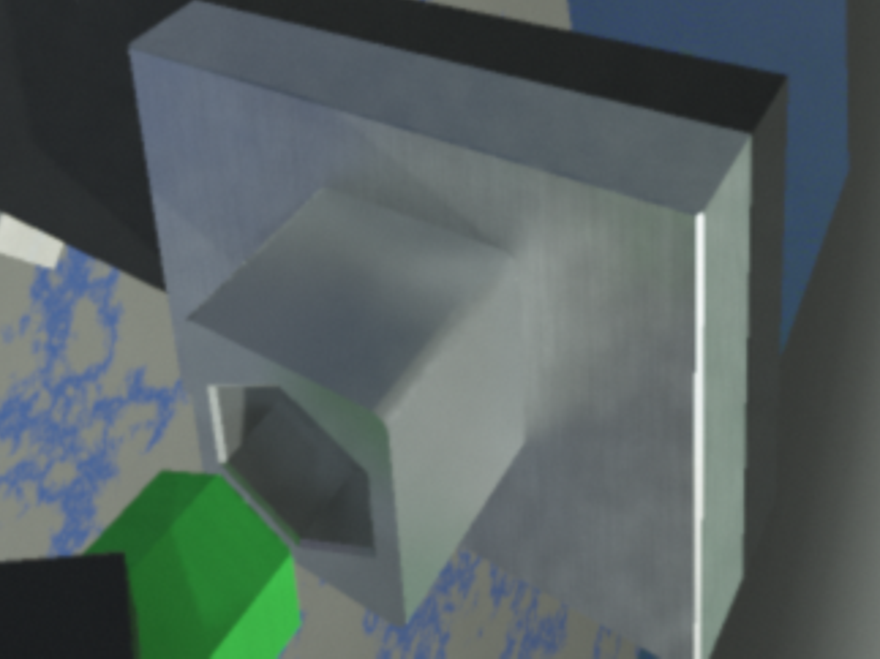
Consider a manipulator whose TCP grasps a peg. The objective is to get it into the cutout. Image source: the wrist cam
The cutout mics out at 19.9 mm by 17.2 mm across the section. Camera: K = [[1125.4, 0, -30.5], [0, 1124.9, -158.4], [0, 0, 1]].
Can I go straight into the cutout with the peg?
Yes. It's lined up and straight, so slide it straight in.
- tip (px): (232, 539)
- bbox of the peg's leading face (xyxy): [172, 472, 296, 609]
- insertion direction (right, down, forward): [0.72, -0.32, 0.61]
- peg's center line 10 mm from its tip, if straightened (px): (168, 616)
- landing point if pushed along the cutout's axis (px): (291, 467)
